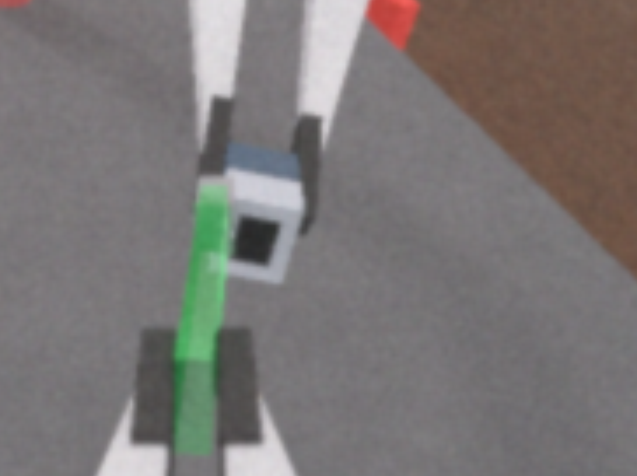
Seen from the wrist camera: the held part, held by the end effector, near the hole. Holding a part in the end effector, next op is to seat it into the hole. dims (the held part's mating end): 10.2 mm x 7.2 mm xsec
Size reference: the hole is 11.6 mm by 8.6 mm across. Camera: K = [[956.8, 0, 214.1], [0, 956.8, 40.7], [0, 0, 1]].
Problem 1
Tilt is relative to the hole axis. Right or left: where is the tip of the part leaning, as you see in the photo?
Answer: right
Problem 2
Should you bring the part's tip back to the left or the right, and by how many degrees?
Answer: The left, 1.5°
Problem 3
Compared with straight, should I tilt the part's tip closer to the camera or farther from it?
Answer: Closer to the camera.
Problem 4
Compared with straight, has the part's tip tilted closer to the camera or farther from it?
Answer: Farther from the camera.
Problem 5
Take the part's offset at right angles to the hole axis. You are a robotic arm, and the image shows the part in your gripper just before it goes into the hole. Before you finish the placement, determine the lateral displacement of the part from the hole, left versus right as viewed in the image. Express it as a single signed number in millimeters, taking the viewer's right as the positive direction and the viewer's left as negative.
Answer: -7.9 mm
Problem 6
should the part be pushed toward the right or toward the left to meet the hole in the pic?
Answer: toward the right
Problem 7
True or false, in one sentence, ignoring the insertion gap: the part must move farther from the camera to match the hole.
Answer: True, it must move farther from the camera.
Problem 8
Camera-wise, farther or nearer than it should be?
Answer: Nearer
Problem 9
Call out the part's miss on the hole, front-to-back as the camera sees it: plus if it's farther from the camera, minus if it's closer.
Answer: -12.5 mm
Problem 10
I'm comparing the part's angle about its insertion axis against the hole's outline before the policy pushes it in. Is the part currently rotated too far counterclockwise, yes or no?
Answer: Yes.
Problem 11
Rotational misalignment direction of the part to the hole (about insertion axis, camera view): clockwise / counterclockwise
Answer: counterclockwise
